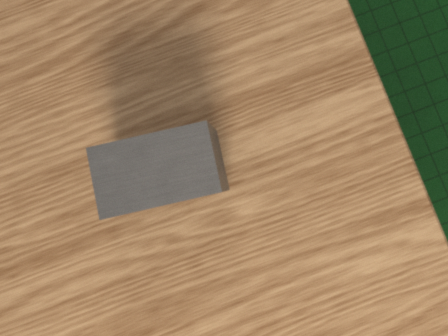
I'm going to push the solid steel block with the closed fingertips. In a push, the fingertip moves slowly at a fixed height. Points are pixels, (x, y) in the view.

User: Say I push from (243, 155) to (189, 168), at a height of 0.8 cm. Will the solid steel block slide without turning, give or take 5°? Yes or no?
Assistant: Yes
